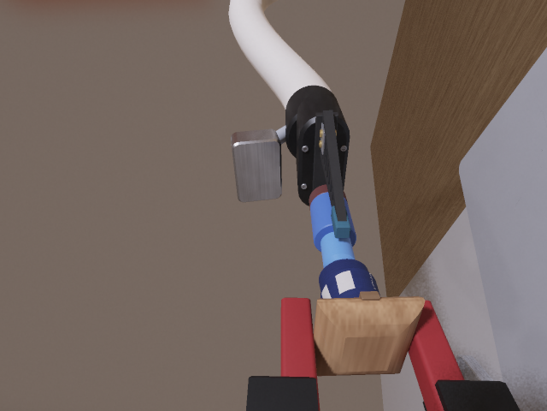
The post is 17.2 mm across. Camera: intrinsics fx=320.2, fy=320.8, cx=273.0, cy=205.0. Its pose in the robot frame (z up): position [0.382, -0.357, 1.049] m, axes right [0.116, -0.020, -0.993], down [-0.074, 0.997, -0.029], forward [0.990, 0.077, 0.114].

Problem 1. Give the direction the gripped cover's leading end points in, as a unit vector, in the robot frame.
[0.88, -0.45, 0.14]

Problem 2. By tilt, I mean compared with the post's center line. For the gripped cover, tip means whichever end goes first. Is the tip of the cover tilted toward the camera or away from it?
away

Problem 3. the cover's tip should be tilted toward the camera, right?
yes

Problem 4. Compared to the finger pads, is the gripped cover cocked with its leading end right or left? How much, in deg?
3 degrees left

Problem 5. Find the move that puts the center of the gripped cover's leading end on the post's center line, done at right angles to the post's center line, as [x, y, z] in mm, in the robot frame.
[3.9, 6.2, -0.8]

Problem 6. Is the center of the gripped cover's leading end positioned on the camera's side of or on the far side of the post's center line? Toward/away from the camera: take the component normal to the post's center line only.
camera's side

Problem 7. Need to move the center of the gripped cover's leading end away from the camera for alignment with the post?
yes
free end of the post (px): [340, 268]
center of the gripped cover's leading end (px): [343, 277]
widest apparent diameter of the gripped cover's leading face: 51 px
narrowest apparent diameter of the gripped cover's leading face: 36 px
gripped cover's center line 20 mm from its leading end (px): [353, 311]
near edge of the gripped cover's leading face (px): [339, 259]
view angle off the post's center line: 48 degrees
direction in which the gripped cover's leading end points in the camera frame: [-0.03, -0.52, 0.86]
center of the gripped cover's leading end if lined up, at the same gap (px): [343, 287]
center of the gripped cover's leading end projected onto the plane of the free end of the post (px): [339, 258]
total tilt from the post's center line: 6 degrees
